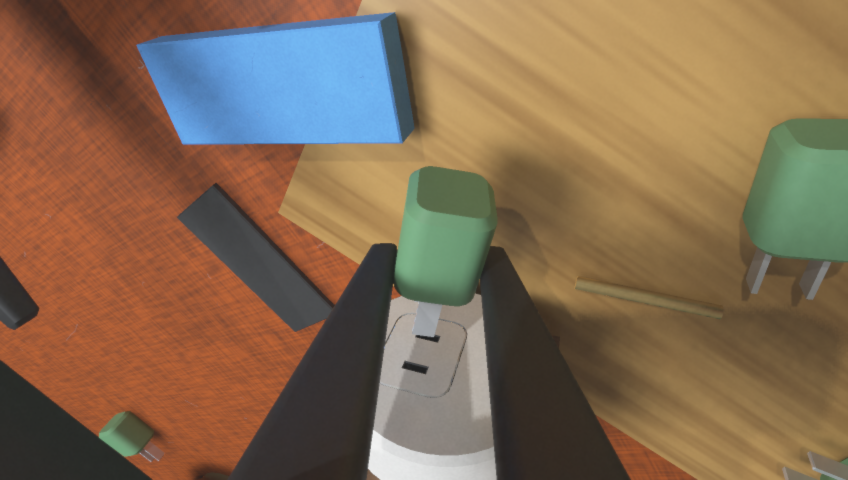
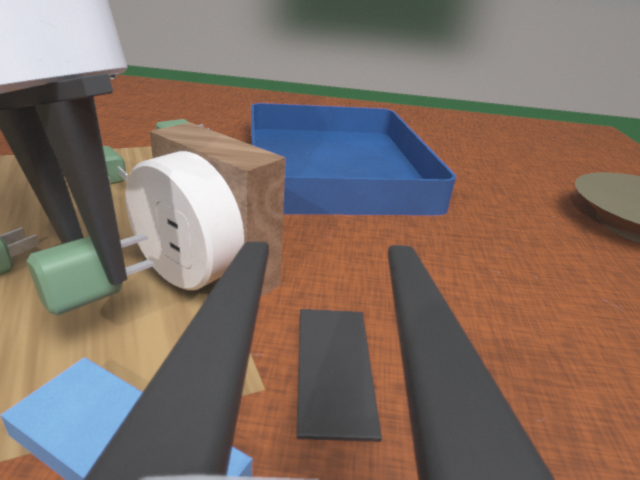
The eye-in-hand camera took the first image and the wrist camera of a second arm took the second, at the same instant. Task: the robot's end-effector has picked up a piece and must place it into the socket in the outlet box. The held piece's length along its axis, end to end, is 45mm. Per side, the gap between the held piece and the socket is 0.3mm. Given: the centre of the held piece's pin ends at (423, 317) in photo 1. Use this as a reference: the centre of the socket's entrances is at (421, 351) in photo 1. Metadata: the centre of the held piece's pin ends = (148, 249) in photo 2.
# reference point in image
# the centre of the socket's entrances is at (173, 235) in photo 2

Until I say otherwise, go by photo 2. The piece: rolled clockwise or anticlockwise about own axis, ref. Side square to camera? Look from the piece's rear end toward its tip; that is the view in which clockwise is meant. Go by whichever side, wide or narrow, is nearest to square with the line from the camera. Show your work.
Across its tip, its midline runs from (145, 234) to (152, 263)
Square to the camera, that would run from (143, 234) to (154, 264)
So it's rolled about 18° clockwise
=> Clockwise
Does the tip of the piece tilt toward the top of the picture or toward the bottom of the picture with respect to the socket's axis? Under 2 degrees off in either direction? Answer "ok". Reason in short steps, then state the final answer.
Tip at (148, 249)
30 mm back along its center line: (79, 272)
If it were straight, that would be at (84, 277)
The difference has a component of 5.9 px toward the top of the picture
At about 2.47 px/mm, that's 5.9 / 2.47 = 2.4 mm
Its rear end leans asin(2.4 / 30) = 5° that way, so its tip points toward the bottom of the picture
=> Down
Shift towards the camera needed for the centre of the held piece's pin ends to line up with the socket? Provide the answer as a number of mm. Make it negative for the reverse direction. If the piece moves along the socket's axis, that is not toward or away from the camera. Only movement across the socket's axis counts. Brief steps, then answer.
Photo 2: tip at (148, 249), socket at (173, 235)
Photo 1: tip at (423, 317), socket at (421, 351)
Let g be the gap along the axis, d the offset away from photo 2's camera, and s the offset downward in photo 2
s ≈ 1.3 mm
In photo 2 it looks 12.3 mm out along the axis: 0.87 g + 0.49 d = 12.3
In photo 1 it looks 0.8 mm across the axis (right is positive): 0.96 d - 0.28 s = 0.8
Solving: g = 13.5 mm, d = 1.2 mm
=> 1.2
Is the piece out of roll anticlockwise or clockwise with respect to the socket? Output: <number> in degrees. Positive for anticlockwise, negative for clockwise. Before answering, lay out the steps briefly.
Across its tip, its midline runs from (145, 234) to (152, 263)
Matched to the socket, that would run from (146, 235) to (150, 262)
So it's rolled about 16° anticlockwise
=> 16
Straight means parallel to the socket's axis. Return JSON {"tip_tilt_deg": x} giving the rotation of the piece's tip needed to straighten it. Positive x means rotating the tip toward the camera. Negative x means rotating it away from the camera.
{"tip_tilt_deg": -8}
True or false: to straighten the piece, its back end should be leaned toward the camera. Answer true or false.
true
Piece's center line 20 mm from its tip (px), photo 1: (435, 268)
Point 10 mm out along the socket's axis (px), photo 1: (421, 329)
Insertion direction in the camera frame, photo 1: [0.00, 0.80, 0.61]
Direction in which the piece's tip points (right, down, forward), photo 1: [-0.16, 0.76, 0.62]
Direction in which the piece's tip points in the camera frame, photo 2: [0.73, -0.31, 0.60]
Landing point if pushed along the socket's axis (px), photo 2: (173, 238)
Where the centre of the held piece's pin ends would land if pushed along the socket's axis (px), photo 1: (424, 347)
